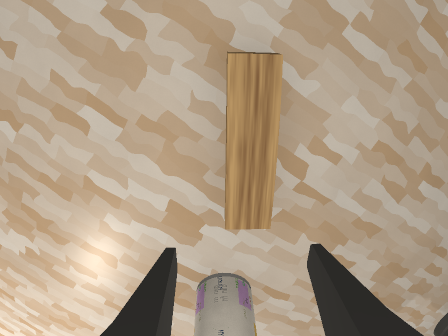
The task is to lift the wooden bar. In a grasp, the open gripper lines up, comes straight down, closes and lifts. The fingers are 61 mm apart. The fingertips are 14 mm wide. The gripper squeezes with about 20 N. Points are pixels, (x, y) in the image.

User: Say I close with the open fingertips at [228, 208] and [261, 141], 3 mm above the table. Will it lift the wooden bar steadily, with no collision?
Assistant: No.
